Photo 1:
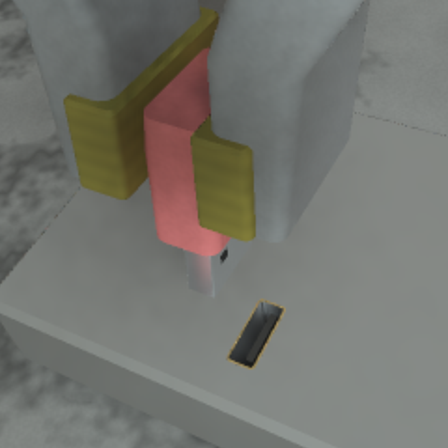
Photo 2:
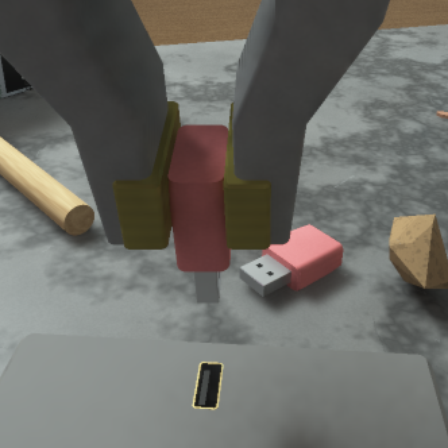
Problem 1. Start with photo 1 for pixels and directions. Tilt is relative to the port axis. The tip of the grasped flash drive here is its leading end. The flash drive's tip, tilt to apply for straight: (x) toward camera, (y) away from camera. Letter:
y

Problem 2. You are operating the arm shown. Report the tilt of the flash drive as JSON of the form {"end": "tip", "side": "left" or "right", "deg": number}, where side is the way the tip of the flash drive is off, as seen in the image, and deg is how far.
{"end": "tip", "side": "left", "deg": 7.9}

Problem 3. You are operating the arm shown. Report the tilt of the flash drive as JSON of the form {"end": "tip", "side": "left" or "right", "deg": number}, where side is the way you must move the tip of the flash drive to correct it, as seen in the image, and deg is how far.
{"end": "tip", "side": "right", "deg": 7.9}

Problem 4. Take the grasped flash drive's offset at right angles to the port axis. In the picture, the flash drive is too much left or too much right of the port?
Too much left

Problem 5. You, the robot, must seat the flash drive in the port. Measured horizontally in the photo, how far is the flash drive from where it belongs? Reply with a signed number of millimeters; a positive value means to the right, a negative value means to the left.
-3 mm

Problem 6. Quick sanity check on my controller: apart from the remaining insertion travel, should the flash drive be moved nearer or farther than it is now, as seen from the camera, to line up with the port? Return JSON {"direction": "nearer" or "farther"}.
{"direction": "farther"}

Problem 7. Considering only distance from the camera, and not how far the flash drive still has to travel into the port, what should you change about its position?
Move it farther from the camera
